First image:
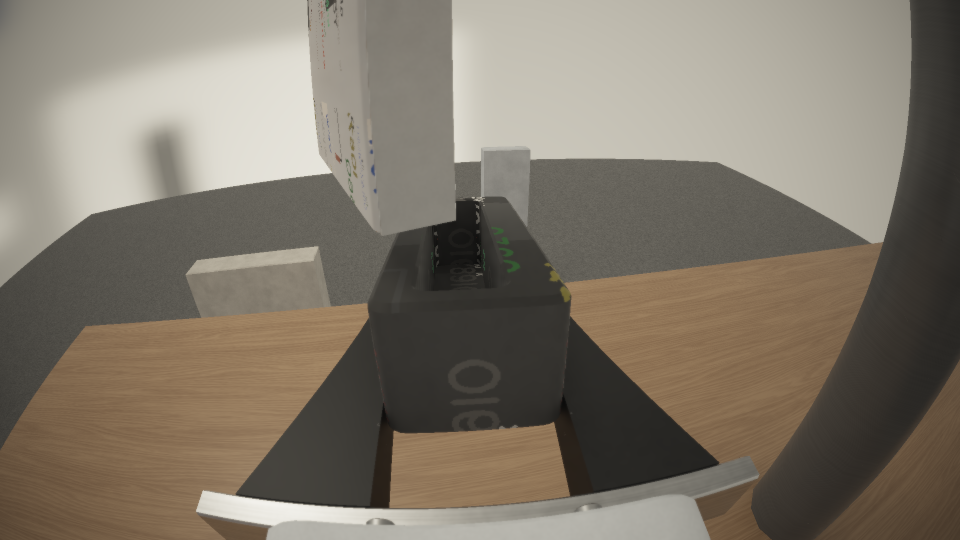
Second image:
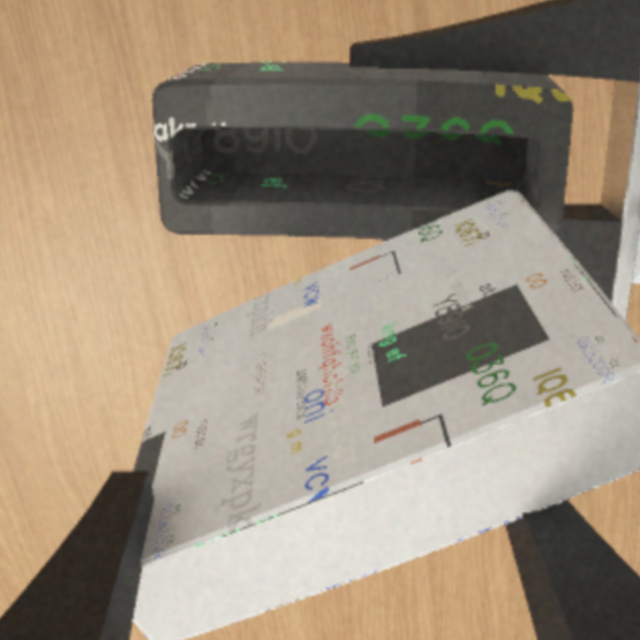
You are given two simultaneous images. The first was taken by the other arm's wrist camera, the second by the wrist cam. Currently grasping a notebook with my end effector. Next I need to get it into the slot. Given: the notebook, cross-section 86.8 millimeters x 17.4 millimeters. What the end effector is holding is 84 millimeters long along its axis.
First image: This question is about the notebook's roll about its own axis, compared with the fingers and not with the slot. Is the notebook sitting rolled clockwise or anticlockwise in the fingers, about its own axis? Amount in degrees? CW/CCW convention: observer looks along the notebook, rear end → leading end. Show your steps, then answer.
Across its leading end, its midline runs from (339, 181) to (393, 171)
Square in the fingers, that would run from (339, 178) to (394, 174)
So it's rolled about 24° anticlockwise
Answer: anticlockwise, 24°
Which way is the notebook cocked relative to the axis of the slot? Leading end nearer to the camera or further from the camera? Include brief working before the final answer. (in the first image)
Leading end at (366, 176)
30 mm back along its center line: (358, 70)
If it were straight, that would be at (360, 71)
The difference has a component of 2.5 px nearer to the camera
At about 0.59 px/mm, that's 2.5 / 0.59 = 4.2 mm
Its rear end leans asin(4.2 / 30) = 8° that way, so its leading end points further from the camera
Answer: further
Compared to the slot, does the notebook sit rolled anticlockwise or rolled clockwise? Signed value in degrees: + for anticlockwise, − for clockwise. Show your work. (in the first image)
Across its leading end, its midline runs from (339, 181) to (393, 171)
Matched to the slot, that would run from (339, 178) to (394, 174)
So it's rolled about 24° anticlockwise
Answer: 24
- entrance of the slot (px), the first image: (457, 228)
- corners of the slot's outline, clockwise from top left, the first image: (432, 200), (478, 198), (508, 285), (413, 290)
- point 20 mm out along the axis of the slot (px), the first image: (454, 160)
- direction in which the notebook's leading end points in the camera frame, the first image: [0.00, 0.87, 0.49]
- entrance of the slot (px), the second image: (353, 167)
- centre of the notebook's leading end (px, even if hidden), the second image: (352, 293)
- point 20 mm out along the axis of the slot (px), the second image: (345, 190)
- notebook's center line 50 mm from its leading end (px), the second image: (367, 403)
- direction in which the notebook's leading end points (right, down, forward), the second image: [-0.06, -0.52, 0.85]
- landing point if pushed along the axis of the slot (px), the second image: (358, 266)
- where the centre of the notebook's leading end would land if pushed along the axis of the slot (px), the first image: (372, 233)
